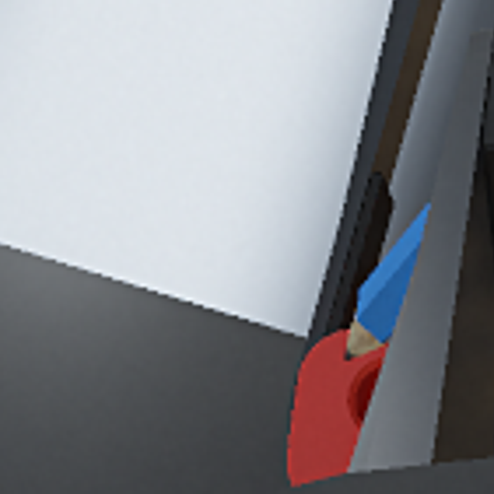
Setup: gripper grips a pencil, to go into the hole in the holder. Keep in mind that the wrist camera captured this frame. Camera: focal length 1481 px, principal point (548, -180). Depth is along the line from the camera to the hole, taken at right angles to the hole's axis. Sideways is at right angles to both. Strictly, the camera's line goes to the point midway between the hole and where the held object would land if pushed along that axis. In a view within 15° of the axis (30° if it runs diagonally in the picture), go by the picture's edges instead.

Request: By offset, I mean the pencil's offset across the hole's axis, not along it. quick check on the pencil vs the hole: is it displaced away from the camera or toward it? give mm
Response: away from the camera, 3.9 mm
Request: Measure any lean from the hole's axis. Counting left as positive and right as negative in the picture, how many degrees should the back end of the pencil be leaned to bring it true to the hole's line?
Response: 30°
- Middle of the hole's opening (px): (387, 396)
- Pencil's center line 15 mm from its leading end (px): (388, 308)
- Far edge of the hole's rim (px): (375, 365)
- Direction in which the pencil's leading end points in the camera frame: [-0.45, 0.66, 0.60]
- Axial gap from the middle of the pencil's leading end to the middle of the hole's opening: 9.5 mm
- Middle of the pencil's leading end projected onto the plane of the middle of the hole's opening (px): (356, 381)
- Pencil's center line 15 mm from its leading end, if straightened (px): (329, 315)
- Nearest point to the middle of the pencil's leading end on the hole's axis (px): (379, 372)
